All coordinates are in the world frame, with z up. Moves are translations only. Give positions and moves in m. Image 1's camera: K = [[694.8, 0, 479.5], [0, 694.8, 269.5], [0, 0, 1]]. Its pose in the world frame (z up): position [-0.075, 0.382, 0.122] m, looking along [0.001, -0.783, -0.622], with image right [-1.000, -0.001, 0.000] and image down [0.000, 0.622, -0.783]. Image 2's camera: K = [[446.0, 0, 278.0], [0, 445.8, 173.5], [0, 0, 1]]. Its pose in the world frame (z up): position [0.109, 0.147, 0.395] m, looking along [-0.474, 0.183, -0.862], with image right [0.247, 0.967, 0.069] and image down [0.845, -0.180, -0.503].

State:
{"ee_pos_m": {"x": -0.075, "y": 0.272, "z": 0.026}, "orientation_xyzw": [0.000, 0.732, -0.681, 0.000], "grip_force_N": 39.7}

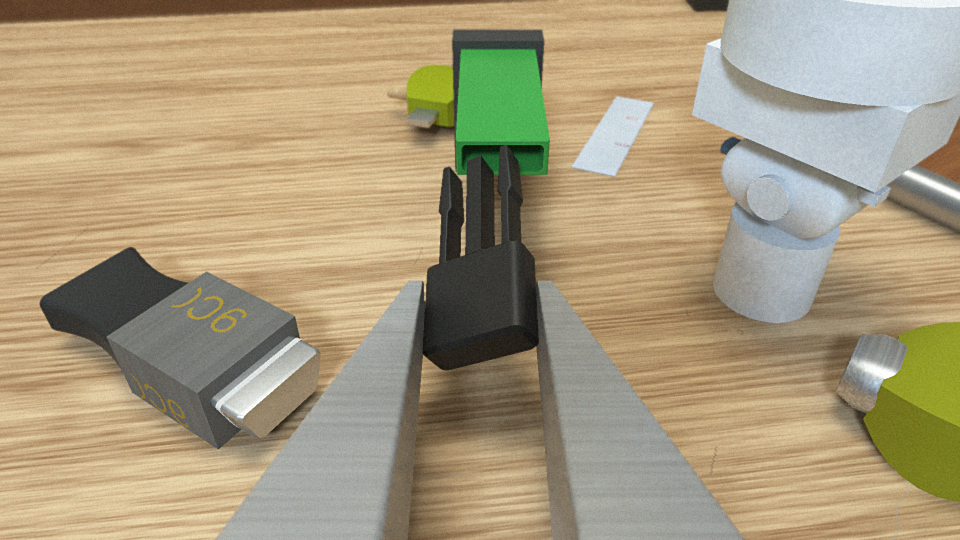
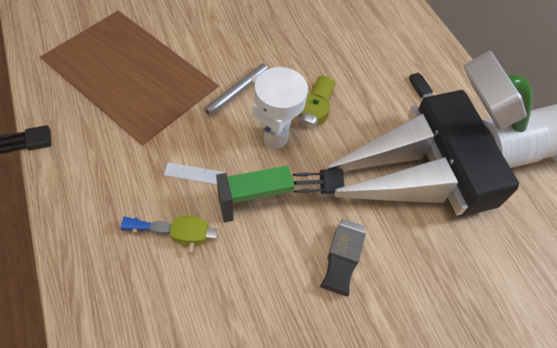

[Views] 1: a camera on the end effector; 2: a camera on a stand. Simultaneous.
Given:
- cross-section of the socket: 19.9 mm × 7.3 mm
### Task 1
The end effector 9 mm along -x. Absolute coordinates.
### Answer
{"x": -0.084, "y": 0.272, "z": 0.026}
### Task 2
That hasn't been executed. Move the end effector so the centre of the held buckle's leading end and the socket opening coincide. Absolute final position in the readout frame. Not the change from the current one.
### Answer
{"x": -0.080, "y": 0.270, "z": 0.027}
